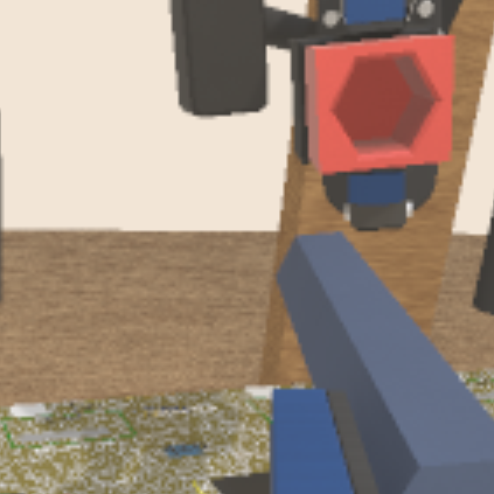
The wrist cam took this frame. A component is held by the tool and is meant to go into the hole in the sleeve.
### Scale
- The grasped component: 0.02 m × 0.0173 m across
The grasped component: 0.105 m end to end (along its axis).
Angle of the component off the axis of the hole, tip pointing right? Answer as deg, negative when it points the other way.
-1
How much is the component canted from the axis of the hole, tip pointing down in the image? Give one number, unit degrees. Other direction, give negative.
2
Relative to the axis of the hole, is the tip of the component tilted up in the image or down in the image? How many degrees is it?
2 degrees down
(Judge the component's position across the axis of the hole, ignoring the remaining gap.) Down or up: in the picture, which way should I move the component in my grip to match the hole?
up
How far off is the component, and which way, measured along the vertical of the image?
34.9 mm toward the bottom
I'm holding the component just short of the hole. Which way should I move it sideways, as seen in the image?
Right.
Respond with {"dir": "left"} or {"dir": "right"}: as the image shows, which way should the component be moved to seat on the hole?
{"dir": "right"}
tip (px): (319, 272)
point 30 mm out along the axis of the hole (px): (419, 123)
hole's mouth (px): (384, 106)
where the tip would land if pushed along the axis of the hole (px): (319, 271)
